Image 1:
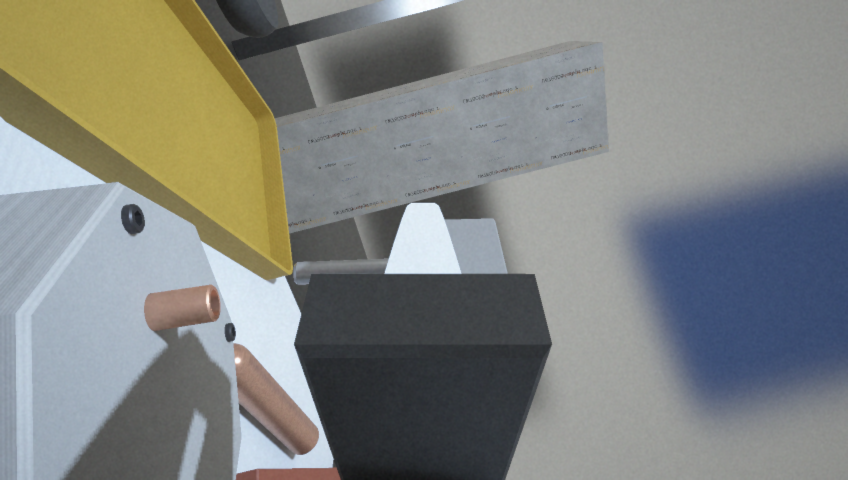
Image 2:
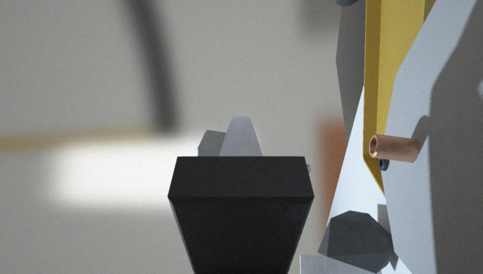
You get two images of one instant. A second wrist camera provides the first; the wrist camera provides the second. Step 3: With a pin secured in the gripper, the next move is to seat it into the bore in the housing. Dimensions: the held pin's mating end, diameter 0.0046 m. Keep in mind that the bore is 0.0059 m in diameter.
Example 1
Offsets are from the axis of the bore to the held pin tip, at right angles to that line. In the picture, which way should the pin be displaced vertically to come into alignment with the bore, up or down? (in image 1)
Down
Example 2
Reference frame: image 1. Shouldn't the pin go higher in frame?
No
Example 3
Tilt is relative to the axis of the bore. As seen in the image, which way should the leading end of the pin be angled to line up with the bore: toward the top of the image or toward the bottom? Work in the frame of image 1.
bottom
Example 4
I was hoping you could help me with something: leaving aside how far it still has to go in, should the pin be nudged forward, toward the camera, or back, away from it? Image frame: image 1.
back
